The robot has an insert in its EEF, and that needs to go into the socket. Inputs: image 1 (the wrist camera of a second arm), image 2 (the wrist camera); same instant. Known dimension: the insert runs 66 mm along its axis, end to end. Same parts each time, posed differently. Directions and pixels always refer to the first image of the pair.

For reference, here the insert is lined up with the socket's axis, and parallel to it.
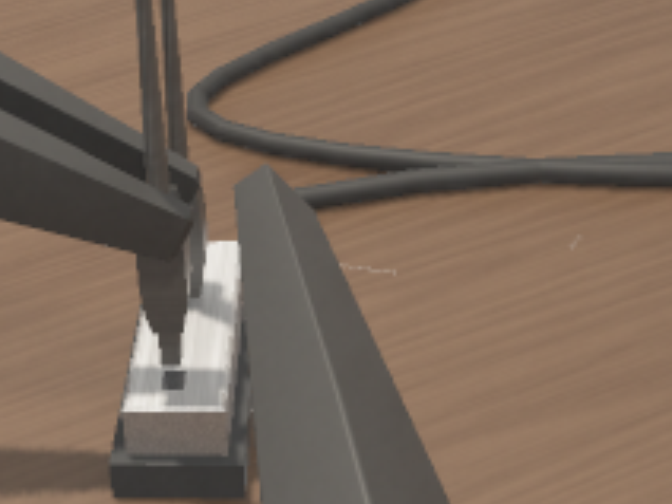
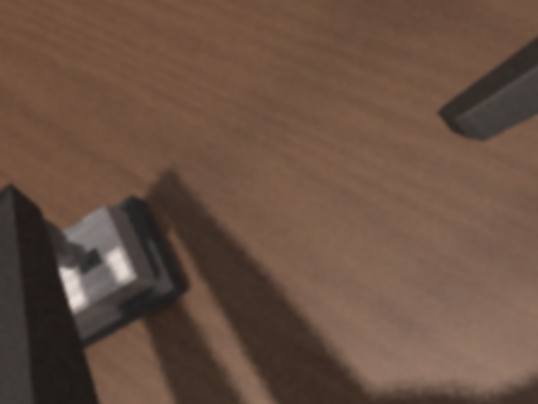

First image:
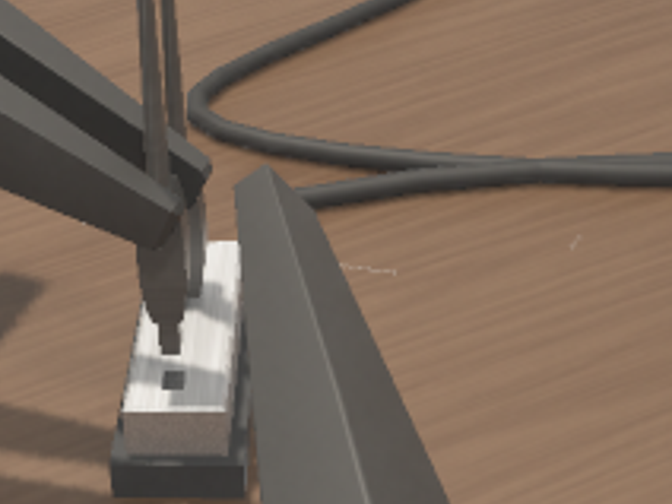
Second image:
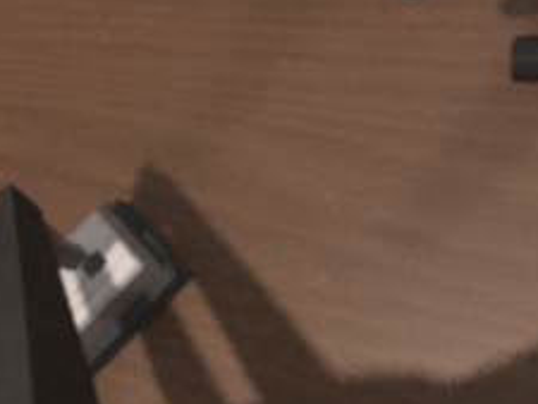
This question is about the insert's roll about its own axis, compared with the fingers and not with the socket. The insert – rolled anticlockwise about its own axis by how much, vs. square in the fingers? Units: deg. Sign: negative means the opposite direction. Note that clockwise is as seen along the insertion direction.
16
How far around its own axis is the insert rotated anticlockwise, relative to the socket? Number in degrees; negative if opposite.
0
